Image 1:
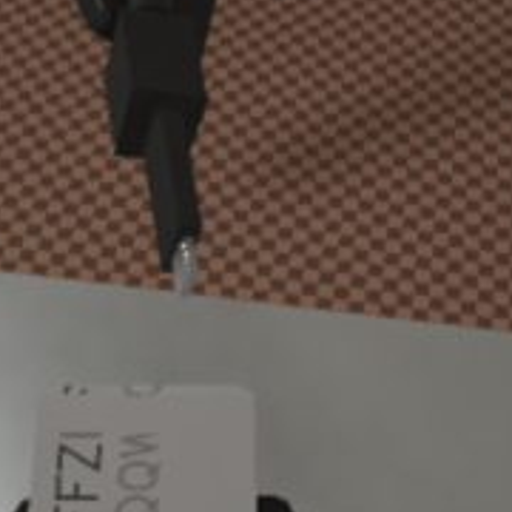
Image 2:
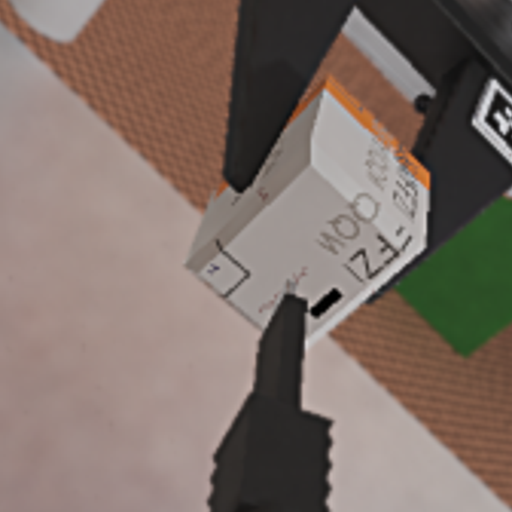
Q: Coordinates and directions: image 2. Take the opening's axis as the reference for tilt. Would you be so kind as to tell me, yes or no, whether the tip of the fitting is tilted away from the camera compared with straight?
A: No

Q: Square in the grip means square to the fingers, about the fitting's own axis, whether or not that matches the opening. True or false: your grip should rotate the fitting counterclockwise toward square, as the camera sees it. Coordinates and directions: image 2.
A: True

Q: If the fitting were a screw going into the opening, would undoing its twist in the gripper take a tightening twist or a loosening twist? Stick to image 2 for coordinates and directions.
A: It would take a loosening twist of 25 degrees.

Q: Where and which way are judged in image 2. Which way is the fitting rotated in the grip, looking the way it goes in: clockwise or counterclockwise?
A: clockwise

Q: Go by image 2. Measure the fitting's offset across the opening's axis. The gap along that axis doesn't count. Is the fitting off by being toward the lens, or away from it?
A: Toward the lens, 12 mm.

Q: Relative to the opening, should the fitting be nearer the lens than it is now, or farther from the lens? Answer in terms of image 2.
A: Farther

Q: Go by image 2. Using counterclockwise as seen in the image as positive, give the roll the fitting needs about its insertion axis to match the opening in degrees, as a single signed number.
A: -18

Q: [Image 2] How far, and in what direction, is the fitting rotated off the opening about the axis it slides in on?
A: 18 degrees counterclockwise

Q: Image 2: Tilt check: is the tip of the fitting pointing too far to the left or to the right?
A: left

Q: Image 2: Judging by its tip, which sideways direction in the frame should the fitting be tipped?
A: Right

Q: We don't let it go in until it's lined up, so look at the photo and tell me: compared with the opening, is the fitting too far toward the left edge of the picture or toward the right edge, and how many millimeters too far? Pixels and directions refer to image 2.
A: Toward the left edge, 7 mm
